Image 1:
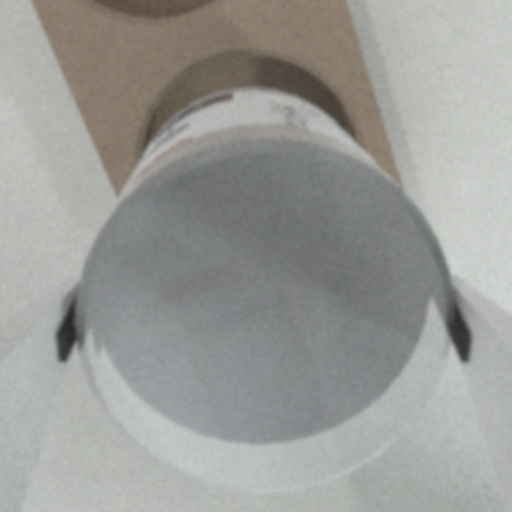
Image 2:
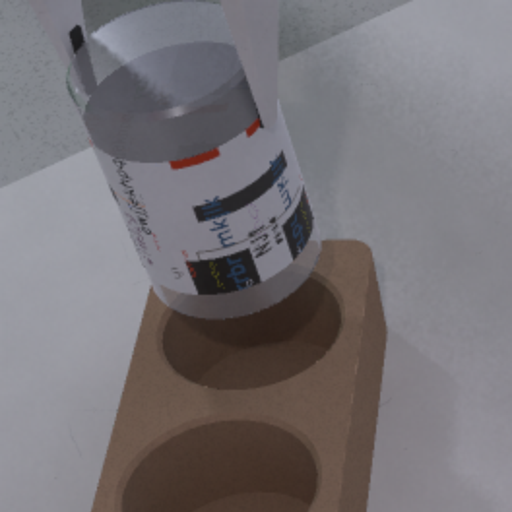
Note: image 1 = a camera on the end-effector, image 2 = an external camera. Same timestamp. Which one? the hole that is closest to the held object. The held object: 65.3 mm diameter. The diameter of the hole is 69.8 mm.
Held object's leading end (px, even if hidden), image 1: (251, 203)
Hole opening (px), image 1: (250, 167)
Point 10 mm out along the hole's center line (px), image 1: (250, 175)
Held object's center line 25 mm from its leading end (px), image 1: (254, 225)
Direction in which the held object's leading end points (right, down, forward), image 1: [-0.05, -0.28, 0.96]
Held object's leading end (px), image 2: (237, 260)
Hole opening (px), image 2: (251, 323)
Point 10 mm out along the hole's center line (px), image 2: (245, 304)
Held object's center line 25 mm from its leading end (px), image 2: (218, 210)
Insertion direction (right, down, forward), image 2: [0.04, 0.68, 0.73]
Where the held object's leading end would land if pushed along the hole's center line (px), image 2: (253, 319)
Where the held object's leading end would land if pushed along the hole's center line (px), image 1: (251, 175)

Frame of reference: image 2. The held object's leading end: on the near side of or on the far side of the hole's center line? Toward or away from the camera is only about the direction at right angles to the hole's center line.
Far side

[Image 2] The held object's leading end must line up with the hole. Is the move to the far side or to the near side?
Near side

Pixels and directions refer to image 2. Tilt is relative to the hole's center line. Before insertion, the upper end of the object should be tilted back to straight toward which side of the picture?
Right

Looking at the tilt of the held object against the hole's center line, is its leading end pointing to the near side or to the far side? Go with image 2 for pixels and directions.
Far side

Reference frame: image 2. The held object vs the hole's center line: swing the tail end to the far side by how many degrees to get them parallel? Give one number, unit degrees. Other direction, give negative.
2

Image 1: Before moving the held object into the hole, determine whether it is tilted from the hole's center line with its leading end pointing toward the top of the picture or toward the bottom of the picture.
Down

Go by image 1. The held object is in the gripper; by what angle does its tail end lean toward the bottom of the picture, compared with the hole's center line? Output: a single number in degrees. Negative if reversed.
-4
